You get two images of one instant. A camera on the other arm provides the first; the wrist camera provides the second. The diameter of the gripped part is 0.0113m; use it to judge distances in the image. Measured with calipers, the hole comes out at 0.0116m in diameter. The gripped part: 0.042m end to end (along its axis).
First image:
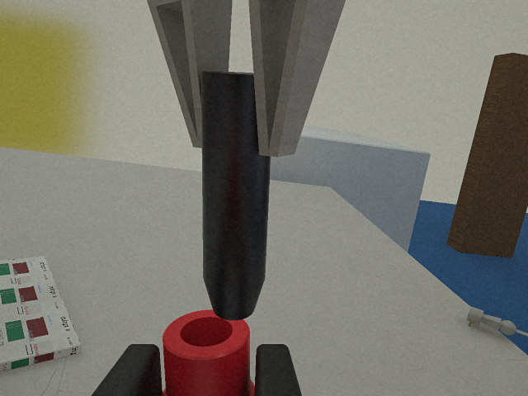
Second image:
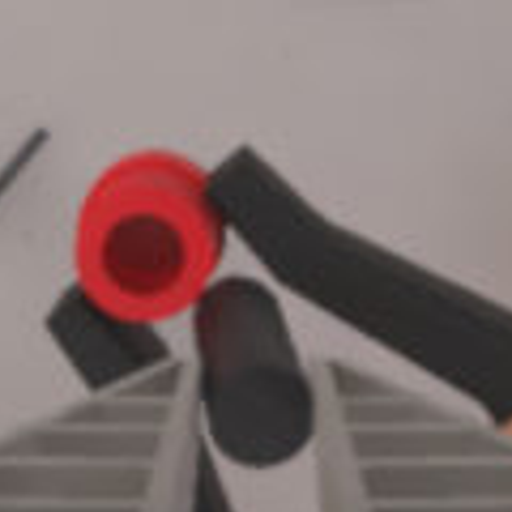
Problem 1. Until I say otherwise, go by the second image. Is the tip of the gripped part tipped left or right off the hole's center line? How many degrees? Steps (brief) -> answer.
Tip at (233, 304)
30 mm back along its center line: (252, 379)
If it were straight, that would be at (229, 368)
The difference has a component of 22.8 px right
At about 9.07 px/mm, that's 22.8 / 9.07 = 2.5 mm
Its tail end leans asin(2.5 / 30) = 5° that way, so its tip points left
Answer: 5° left
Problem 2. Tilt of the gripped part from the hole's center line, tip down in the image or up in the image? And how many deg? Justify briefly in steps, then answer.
Tip at (233, 304)
30 mm back along its center line: (252, 379)
If it were straight, that would be at (229, 368)
The difference has a component of 11.0 px down in the image
At about 8.7 px/mm, that's 11.0 / 8.7 = 1.3 mm
Its tail end leans asin(1.3 / 30) = 2° that way, so its tip points up in the image
Answer: 2° up
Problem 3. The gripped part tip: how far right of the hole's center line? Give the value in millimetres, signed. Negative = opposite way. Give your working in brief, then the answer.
Tip at (233, 304), hole at (143, 255)
Gap along the axis ≈ 12.0 mm
Pushed straight in, it lands at (234, 284)
Its miss has a component of 91.1 px right
Scale that way ≈ 7.28 px/mm
Offset = 91.1 / 7.28 = 12.5 mm
Answer: 12.5
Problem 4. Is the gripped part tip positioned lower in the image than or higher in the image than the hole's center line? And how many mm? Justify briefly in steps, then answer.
Tip at (233, 304), hole at (143, 255)
Gap along the axis ≈ 12.0 mm
Pushed straight in, it lands at (234, 284)
Its miss has a component of 28.8 px down in the image
Scale that way ≈ 7.13 px/mm
Offset = 28.8 / 7.13 = 4.0 mm
Answer: 4.0 mm lower
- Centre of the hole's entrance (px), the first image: (206, 330)
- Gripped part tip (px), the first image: (233, 307)
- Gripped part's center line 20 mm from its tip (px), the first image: (235, 208)
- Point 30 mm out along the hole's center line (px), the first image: (202, 200)
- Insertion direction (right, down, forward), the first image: [0.00, 0.97, 0.23]
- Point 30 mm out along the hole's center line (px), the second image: (124, 306)
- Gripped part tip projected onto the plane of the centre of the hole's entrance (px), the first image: (234, 363)
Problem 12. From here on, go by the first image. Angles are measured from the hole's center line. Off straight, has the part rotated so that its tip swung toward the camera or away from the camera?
Away from the camera
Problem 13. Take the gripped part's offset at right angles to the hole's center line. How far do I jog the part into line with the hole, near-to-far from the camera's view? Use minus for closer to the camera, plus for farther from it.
+11.9 mm
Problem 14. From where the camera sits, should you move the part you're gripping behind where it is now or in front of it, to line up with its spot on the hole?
Behind
